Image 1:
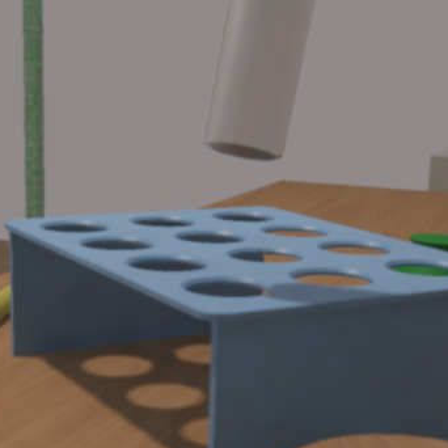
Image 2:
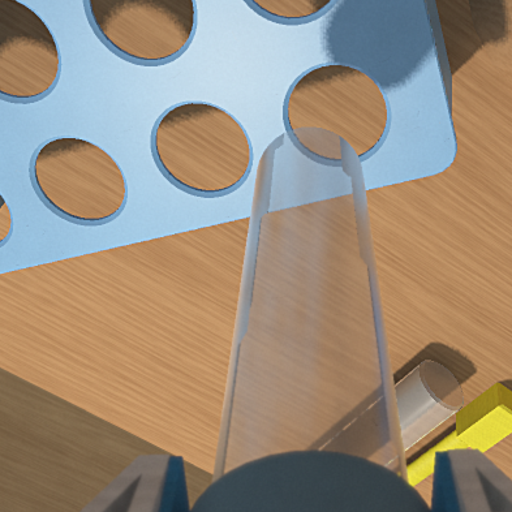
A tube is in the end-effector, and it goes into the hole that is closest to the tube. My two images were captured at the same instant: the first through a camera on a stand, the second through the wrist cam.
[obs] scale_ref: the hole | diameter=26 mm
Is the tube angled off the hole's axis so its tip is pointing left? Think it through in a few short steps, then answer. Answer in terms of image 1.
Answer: Tip at (242, 151)
30 mm back along its center line: (262, 47)
If it were straight, that would be at (246, 44)
The difference has a component of 16.6 px right
At about 3.54 px/mm, that's 16.6 / 3.54 = 4.7 mm
Its tail end leans asin(4.7 / 30) = 9° that way, so its tip points left
=> Yes
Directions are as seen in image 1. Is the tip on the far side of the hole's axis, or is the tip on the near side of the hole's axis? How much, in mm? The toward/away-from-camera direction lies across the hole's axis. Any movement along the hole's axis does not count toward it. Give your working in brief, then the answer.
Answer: Image 1: tip at (242, 151), hole at (228, 286)
Image 2: tip at (309, 178), hole at (336, 116)
Let g be the gap along the axis, d the offset away from image 1's camera, and s the offset to the right in image 1
s ≈ 2.7 mm
In image 1 it looks 39.4 mm out along the axis: 0.98 g + 0.22 d = 39.4
In image 2 it looks -2.8 mm across the axis (right is positive): -1.0 d + 0.04 s = -2.8
Solving: g = 39.6 mm, d = 2.9 mm
=> Far side, 2.9 mm
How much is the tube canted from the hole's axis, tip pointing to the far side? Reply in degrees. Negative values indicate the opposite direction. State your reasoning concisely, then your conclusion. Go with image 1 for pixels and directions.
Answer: If it were straight, the tube would be seen about 85° from end-on
It's seen about 80° from end-on
Its tail end leans 85 - 80 = 5° to the near side, so its tip points to the far side
=> 5
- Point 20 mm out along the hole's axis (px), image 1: (230, 219)
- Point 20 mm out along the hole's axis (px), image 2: (328, 152)
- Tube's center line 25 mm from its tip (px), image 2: (309, 224)
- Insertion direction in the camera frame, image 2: [0.10, -0.67, 0.74]
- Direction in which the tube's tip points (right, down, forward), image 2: [-0.02, -0.57, 0.82]
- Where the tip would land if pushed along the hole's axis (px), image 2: (328, 103)
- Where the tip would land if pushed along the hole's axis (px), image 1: (237, 284)
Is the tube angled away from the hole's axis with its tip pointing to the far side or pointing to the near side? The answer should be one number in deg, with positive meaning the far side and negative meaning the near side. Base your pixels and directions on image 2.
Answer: 9
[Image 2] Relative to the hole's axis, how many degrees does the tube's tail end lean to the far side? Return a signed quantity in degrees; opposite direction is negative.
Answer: -9
